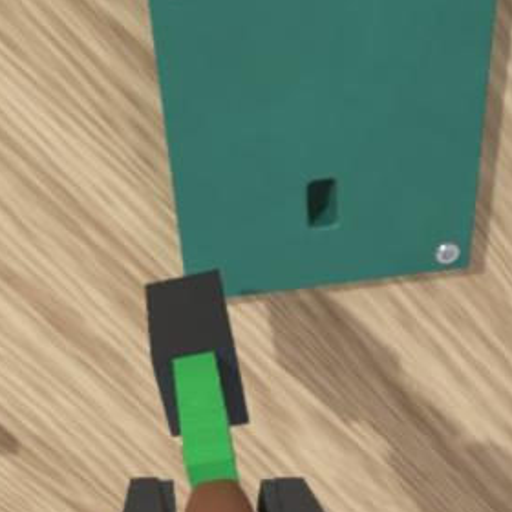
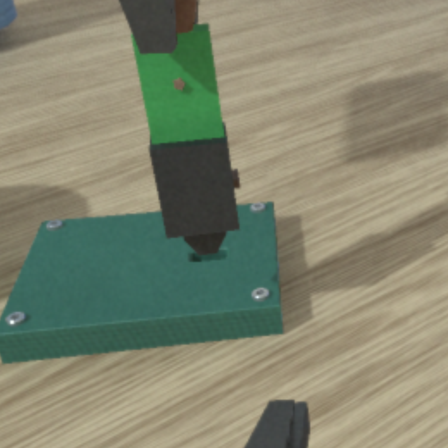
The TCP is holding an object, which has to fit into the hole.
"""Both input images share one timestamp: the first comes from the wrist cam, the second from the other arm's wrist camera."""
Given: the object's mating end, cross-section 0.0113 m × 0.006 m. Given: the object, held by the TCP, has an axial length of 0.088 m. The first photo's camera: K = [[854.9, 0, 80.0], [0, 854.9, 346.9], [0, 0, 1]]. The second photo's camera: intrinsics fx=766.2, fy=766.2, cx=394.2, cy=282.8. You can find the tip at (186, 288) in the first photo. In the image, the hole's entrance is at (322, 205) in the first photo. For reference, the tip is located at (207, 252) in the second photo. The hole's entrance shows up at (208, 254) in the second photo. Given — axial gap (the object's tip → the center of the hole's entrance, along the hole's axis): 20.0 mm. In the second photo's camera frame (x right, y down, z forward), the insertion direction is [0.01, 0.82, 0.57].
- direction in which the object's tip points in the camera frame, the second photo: [0.01, 0.84, 0.54]
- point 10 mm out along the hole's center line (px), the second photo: (203, 227)
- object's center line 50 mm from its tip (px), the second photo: (177, 70)
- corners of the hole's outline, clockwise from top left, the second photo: (190, 250), (227, 247), (226, 258), (189, 261)
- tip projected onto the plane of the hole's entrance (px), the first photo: (181, 240)
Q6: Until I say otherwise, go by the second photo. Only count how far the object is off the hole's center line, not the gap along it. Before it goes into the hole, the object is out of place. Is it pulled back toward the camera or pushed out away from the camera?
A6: Pulled back
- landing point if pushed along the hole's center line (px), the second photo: (218, 310)
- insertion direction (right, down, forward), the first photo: [0.05, -0.61, 0.79]
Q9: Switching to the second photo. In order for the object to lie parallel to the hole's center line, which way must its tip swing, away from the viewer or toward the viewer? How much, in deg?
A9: away, 2 degrees
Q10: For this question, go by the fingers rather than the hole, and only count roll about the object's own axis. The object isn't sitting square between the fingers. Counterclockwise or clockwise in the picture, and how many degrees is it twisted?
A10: Counterclockwise, 14°
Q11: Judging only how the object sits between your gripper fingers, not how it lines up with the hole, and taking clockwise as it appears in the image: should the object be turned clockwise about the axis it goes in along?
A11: Yes
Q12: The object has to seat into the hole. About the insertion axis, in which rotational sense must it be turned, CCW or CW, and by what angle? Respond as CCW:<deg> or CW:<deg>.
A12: CW:4
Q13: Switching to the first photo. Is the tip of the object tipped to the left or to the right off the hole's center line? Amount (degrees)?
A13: left, 2 degrees
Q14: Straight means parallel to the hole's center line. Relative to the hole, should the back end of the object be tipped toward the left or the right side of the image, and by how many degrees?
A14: Toward the left side, 2 degrees
